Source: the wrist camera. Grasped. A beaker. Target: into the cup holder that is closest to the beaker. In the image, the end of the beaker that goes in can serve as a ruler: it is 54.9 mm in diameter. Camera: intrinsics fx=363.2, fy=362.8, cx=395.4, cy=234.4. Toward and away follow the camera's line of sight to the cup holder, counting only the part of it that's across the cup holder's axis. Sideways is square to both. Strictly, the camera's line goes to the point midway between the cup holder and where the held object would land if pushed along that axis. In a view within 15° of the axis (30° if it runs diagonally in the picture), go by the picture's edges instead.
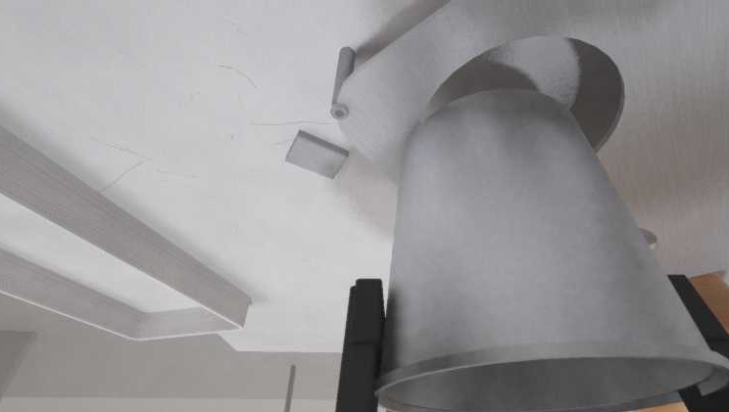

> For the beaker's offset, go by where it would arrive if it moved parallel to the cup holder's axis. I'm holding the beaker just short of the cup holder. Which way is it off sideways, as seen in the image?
Left.
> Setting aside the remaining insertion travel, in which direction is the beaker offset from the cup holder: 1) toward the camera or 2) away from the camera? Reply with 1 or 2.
2
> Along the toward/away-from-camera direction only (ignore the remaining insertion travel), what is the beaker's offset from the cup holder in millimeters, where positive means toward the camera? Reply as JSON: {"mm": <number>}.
{"mm": -8.5}
